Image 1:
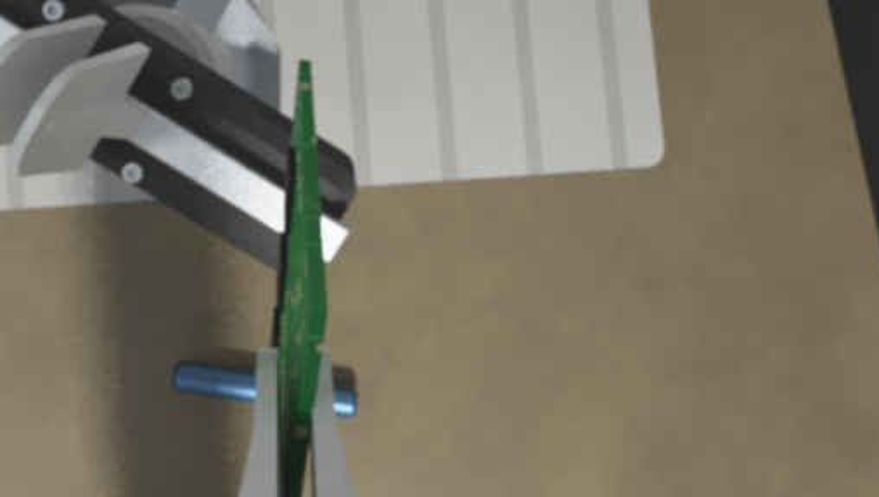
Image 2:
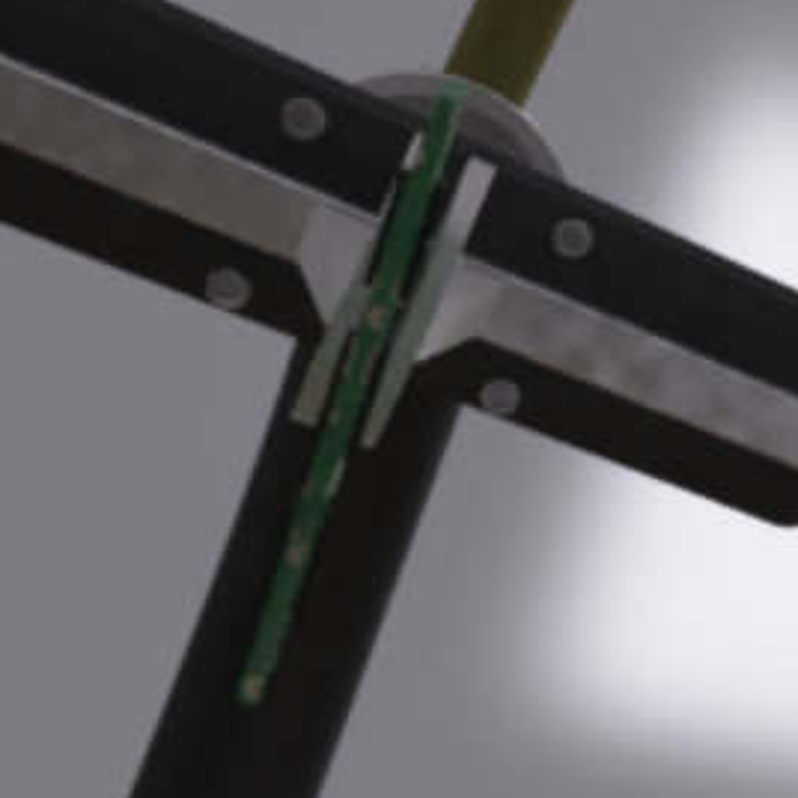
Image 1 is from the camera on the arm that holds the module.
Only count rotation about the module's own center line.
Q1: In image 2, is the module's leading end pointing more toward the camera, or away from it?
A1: toward
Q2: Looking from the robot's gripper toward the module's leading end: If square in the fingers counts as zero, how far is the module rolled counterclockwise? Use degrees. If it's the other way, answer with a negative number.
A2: -5
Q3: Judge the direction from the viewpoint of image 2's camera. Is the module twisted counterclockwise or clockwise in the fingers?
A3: counterclockwise
